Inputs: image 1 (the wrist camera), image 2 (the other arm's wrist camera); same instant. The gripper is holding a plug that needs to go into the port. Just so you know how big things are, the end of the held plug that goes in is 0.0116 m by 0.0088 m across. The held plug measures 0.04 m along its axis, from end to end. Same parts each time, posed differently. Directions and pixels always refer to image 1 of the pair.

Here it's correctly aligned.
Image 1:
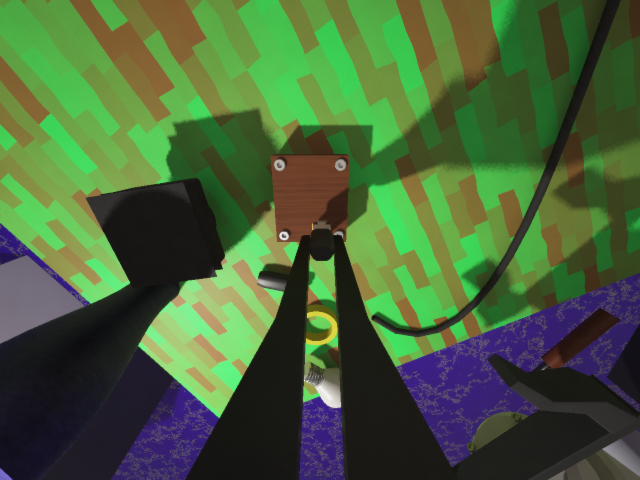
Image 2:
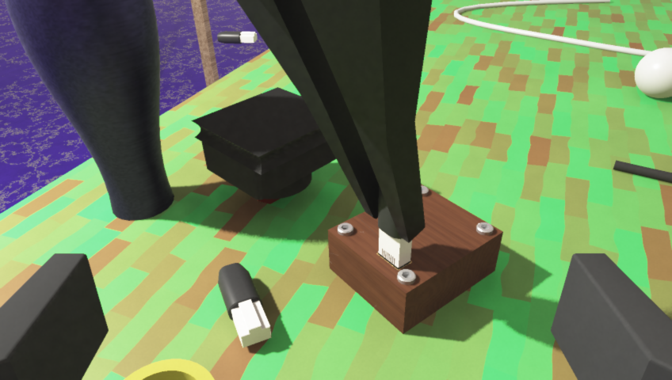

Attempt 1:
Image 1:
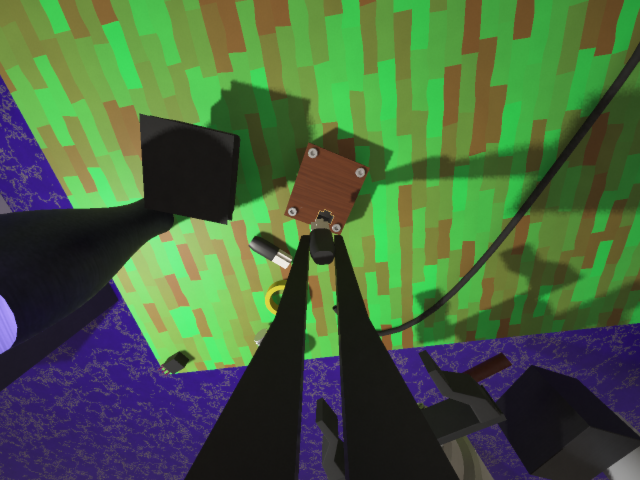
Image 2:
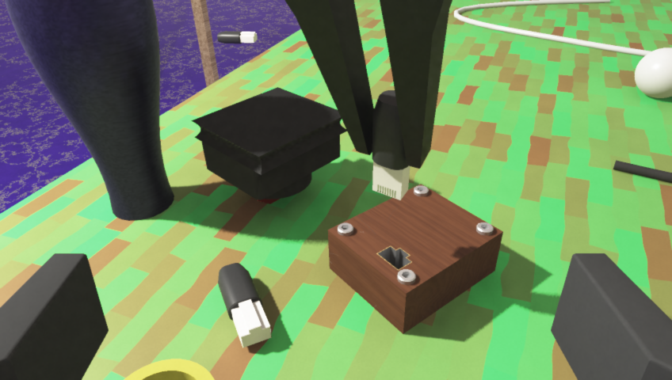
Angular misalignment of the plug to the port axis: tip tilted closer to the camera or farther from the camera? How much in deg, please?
7° closer
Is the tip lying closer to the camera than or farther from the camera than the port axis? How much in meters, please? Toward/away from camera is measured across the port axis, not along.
0.0028 m closer
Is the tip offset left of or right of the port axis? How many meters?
0.0043 m left
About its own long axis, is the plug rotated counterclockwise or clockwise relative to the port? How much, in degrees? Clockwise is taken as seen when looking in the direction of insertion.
21° counterclockwise

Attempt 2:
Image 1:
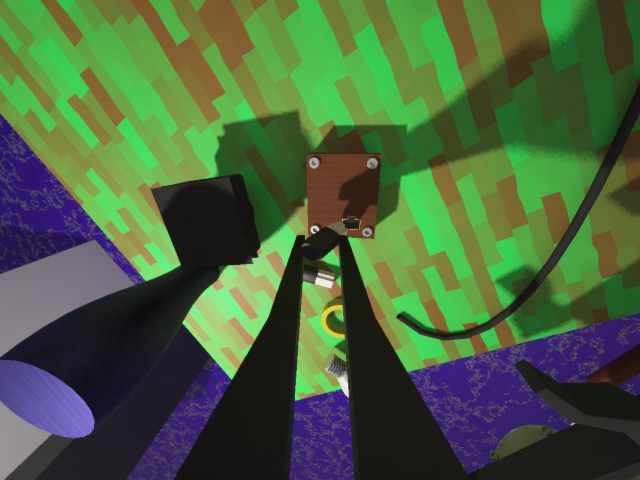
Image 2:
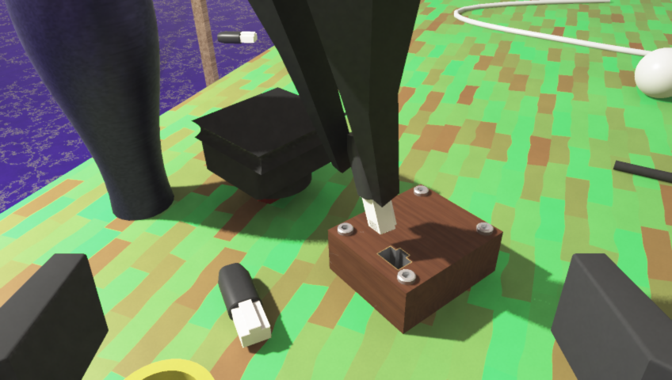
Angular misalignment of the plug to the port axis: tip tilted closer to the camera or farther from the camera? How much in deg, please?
2° closer
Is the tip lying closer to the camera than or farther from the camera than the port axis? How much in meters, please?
0.0010 m farther
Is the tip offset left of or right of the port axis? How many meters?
0.0074 m left
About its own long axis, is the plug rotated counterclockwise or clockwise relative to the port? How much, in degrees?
16° clockwise

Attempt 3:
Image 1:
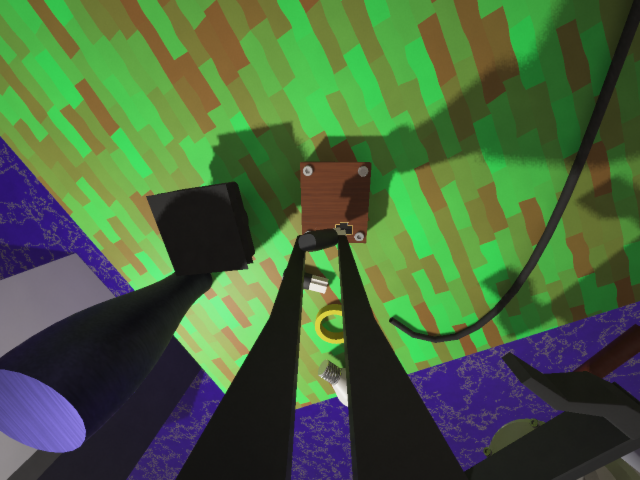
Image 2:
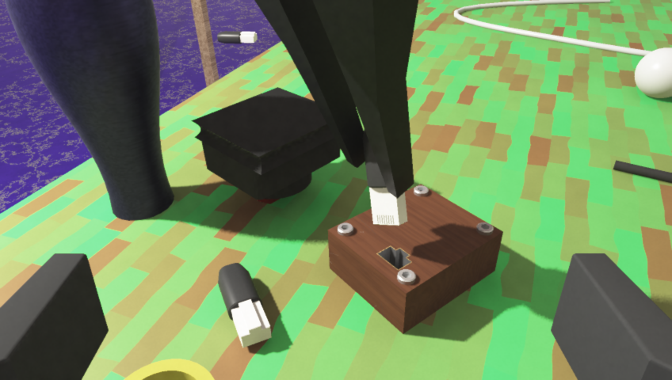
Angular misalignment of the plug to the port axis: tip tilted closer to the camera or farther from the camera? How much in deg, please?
12° farther
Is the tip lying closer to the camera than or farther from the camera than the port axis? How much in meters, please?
0.0003 m closer
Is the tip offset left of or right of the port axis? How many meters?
0.0034 m left
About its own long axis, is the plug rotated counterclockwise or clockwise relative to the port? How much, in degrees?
17° counterclockwise
